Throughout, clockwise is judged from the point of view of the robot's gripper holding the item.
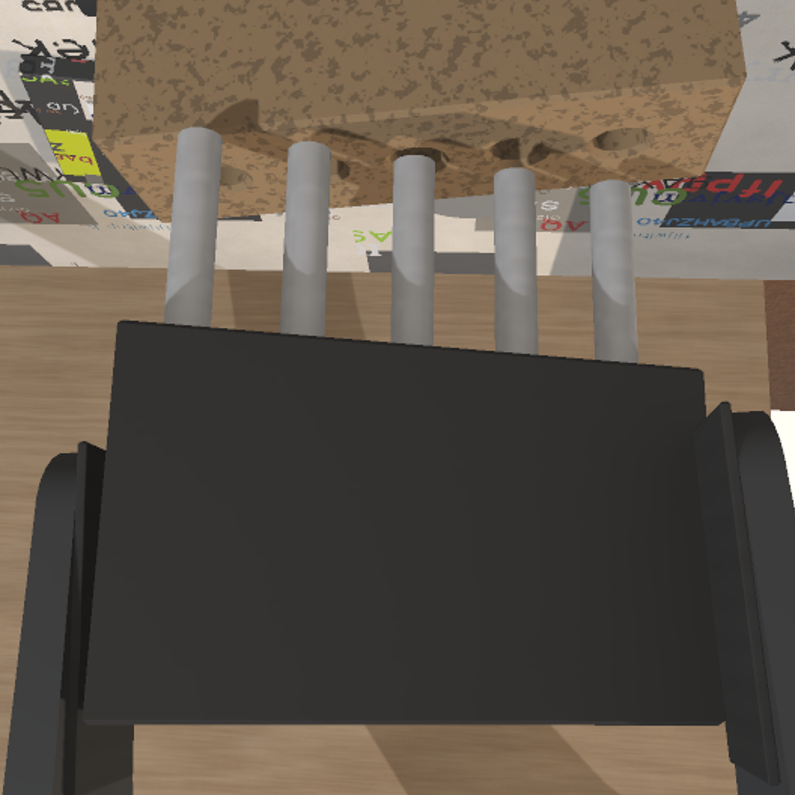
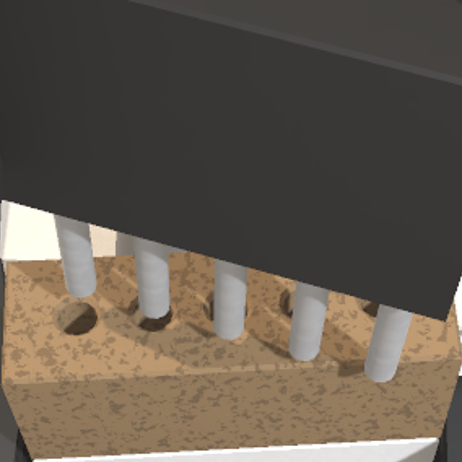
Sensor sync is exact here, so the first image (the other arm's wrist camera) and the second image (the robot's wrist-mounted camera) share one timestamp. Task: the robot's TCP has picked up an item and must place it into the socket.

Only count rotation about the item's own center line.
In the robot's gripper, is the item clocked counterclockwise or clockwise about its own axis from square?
Clockwise
